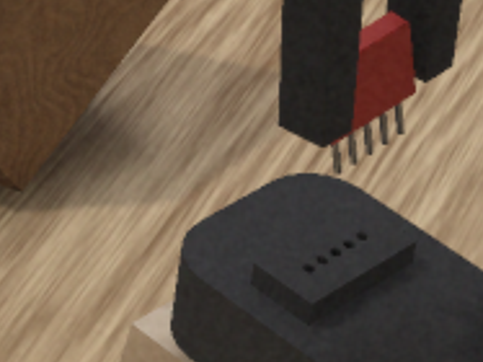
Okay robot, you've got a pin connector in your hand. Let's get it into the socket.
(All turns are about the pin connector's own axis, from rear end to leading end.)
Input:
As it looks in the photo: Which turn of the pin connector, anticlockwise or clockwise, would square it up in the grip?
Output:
Anticlockwise
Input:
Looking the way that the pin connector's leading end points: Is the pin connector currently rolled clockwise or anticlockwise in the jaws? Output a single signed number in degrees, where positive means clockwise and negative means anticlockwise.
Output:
+12
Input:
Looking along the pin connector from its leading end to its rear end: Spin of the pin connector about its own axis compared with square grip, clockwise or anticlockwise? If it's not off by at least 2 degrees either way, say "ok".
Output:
Anticlockwise
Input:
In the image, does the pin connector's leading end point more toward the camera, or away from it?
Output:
Away
